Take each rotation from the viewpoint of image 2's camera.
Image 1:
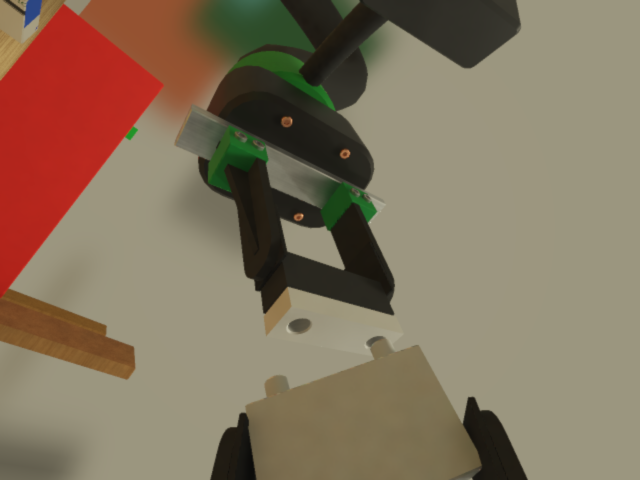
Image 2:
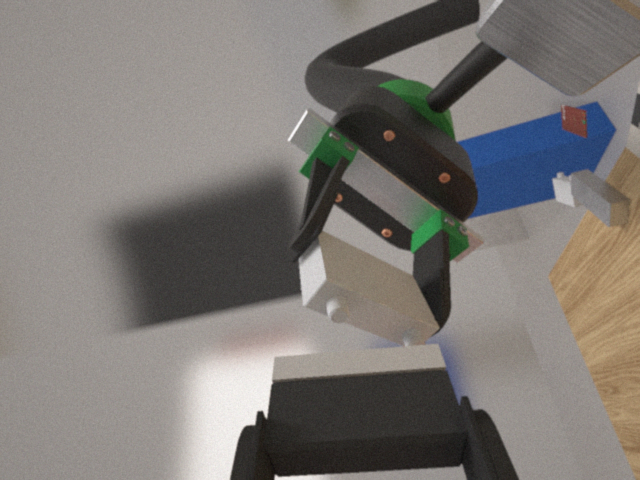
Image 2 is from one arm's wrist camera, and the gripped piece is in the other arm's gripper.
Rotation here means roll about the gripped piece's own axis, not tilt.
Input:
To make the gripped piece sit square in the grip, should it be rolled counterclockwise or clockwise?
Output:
clockwise
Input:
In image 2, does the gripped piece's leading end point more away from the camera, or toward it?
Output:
toward
